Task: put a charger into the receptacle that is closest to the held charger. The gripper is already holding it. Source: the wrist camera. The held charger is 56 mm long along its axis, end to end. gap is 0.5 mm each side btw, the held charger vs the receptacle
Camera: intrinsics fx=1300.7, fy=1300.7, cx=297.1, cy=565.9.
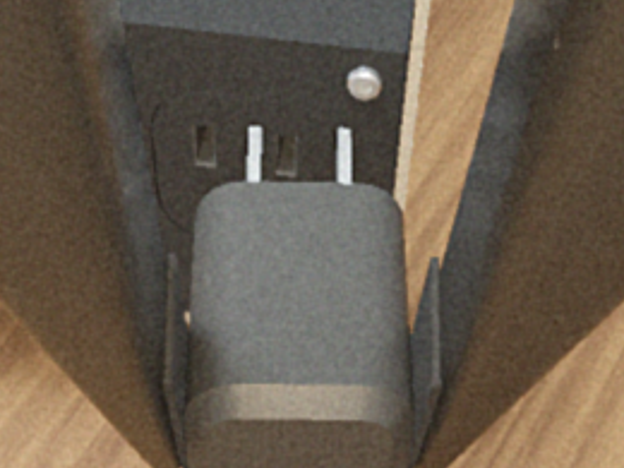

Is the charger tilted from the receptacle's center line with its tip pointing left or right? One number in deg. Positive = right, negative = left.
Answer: -8
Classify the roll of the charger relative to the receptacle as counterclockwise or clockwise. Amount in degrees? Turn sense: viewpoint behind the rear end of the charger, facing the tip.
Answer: 0°
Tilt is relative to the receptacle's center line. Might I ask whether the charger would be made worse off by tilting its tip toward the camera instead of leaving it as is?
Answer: No
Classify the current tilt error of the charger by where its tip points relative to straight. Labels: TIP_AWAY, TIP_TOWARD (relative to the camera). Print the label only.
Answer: TIP_AWAY
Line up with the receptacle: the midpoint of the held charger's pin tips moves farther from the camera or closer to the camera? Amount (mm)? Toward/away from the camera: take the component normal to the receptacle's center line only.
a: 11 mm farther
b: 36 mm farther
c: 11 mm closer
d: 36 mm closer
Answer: a
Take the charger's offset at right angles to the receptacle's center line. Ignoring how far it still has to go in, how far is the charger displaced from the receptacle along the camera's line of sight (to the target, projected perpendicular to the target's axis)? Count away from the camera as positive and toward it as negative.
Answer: -11 mm
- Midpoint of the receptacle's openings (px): (245, 175)
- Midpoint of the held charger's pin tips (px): (298, 171)
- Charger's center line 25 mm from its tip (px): (298, 298)
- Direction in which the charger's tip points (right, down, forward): [0.00, -0.86, 0.51]
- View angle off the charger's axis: 42°
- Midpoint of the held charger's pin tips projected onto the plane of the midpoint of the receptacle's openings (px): (305, 136)
